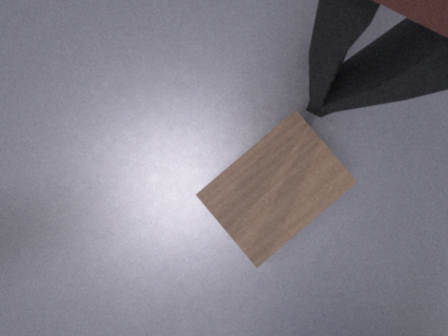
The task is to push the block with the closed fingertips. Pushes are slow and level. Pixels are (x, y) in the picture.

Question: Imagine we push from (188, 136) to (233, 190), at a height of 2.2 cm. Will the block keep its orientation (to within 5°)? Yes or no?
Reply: No
